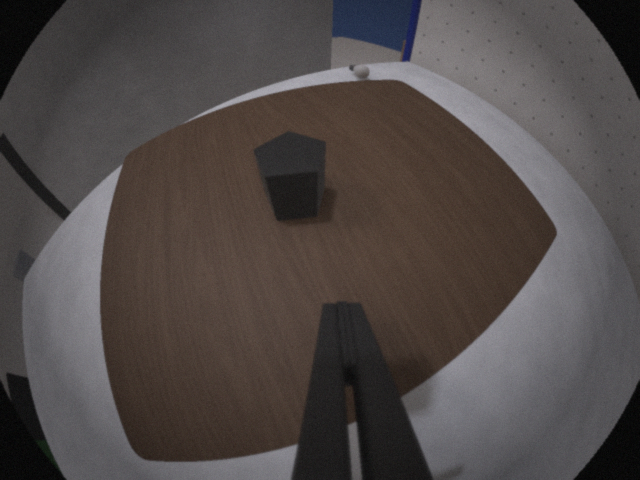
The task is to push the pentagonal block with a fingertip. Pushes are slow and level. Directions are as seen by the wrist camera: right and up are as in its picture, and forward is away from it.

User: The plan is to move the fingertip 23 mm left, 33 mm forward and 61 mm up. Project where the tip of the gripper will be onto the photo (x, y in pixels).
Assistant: (297, 193)

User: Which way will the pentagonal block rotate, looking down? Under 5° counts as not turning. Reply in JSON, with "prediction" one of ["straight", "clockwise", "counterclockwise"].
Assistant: {"prediction": "straight"}
